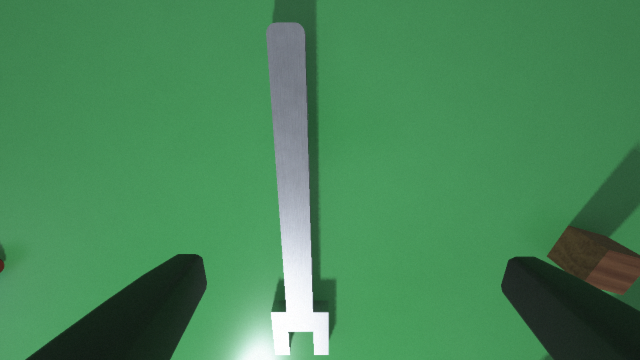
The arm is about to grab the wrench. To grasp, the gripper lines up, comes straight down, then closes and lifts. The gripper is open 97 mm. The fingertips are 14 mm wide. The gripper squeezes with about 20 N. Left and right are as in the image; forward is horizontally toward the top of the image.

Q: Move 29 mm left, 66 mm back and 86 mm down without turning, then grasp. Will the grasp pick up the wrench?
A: Yes

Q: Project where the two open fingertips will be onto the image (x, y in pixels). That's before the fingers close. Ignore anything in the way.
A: (227, 265) and (364, 266)
